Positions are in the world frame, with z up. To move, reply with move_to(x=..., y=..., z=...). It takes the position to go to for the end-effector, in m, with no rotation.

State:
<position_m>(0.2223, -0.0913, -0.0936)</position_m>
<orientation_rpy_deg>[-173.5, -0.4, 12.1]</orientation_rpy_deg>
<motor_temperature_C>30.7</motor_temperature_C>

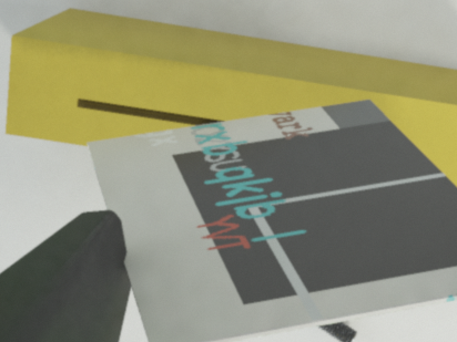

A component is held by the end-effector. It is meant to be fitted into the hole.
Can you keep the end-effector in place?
move_to(x=0.2223, y=-0.0913, z=-0.0936)
